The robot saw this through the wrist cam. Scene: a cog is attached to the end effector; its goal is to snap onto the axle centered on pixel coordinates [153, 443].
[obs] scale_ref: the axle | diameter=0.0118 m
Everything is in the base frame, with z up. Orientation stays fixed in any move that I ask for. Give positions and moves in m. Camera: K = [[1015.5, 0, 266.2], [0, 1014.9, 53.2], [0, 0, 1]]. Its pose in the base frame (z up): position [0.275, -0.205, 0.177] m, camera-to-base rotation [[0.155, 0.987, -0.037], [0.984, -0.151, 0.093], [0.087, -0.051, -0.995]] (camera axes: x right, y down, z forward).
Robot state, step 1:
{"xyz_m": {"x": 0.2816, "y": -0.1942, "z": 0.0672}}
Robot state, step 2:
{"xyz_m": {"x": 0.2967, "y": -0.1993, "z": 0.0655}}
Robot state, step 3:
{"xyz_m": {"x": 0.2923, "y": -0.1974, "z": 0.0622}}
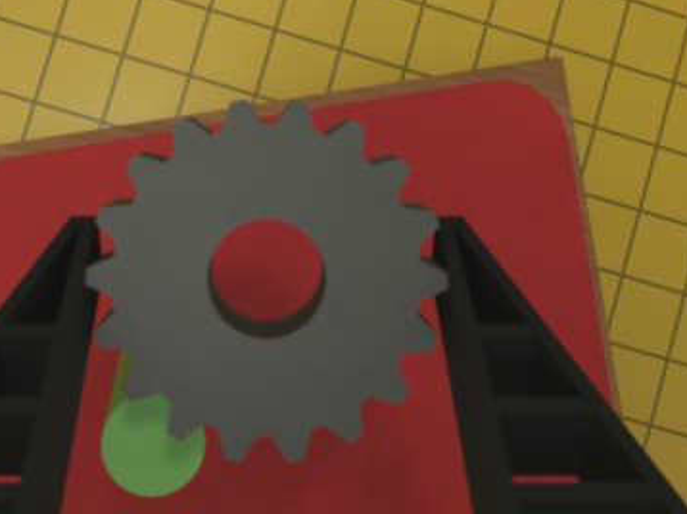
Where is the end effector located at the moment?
{"x": 0.2923, "y": -0.1974, "z": 0.0622}

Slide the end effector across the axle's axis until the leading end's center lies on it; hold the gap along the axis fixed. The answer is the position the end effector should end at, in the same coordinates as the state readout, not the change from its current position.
{"x": 0.3106, "y": -0.2131, "z": 0.0622}
